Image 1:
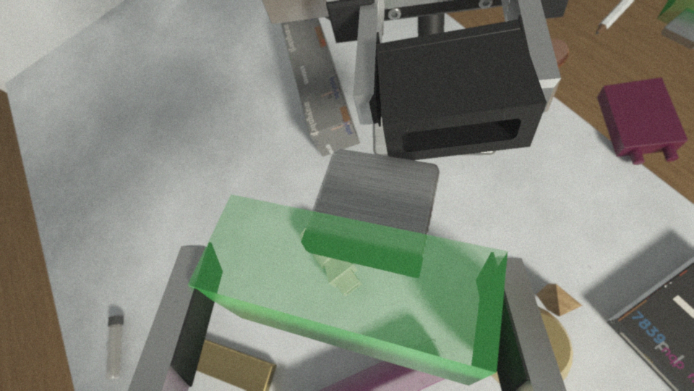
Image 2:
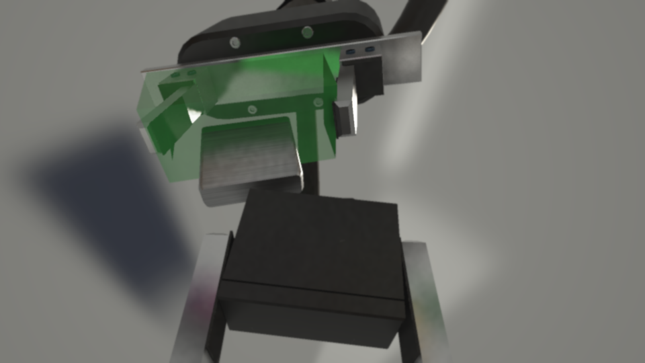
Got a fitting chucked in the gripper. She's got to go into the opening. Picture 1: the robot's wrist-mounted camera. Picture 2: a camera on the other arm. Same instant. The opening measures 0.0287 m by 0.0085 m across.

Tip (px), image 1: (385,164)
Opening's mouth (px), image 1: (459,136)
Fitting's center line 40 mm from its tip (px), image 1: (344,314)
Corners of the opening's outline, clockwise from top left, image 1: (401,133), (522,117), (516,139), (403,152)
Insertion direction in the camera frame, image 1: [-0.01, -0.87, 0.49]
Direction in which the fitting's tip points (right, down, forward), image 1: [0.28, -0.85, 0.45]
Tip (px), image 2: (253,191)
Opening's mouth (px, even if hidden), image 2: (321,216)
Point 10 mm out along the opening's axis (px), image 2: (324,189)
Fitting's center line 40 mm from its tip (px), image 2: (245,109)
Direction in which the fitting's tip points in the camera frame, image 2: [0.19, 0.70, -0.69]
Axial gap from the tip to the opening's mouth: 4 mm
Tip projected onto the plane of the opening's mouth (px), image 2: (249,202)
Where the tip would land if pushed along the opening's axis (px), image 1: (384,151)
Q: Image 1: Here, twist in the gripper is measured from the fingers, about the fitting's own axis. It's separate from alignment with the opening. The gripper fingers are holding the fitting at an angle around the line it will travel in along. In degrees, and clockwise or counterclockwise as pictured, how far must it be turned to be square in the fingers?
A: 9 degrees, clockwise
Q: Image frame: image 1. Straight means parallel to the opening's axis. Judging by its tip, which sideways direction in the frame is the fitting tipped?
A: Right
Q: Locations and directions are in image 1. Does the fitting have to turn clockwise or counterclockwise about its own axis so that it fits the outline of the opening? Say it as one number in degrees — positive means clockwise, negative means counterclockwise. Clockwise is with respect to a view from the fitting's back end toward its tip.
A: -4
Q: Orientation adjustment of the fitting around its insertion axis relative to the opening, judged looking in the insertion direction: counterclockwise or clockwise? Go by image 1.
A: counterclockwise
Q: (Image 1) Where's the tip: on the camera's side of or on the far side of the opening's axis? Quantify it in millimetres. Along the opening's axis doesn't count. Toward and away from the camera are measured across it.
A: Far side, 2 mm
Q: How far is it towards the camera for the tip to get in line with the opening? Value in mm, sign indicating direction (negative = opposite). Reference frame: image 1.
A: 2
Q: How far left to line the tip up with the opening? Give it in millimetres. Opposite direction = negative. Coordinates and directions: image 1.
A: -19
